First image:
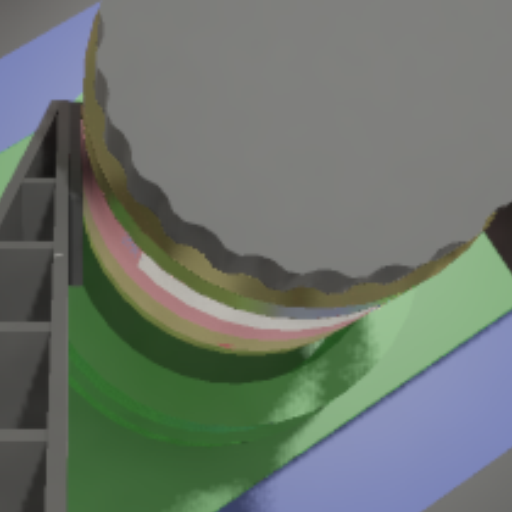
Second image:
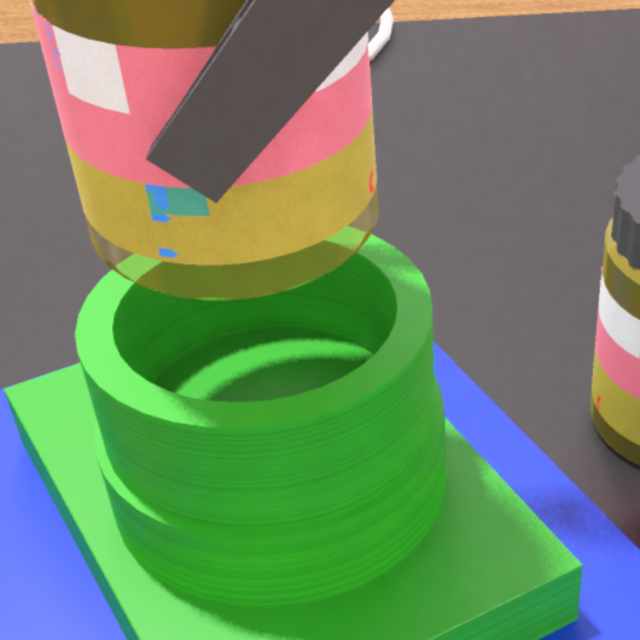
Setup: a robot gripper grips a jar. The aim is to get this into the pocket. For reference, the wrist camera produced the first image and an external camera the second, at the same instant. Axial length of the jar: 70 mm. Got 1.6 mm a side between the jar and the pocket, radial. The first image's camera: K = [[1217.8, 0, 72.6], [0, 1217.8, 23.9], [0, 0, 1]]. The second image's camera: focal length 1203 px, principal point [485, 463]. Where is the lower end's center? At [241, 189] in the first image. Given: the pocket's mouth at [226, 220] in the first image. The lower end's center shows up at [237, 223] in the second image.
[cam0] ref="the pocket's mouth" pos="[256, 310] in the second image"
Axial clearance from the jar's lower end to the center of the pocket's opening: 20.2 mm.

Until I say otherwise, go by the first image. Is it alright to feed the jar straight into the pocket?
Yes. It's lined up and straight, so push it straight in.
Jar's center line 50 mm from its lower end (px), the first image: [294, 98]
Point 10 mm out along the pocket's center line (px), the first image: [233, 208]
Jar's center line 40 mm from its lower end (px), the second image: [205, 13]
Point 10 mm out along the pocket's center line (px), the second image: [250, 268]
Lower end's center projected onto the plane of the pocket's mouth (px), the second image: [251, 311]
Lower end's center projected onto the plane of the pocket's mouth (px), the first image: [225, 214]
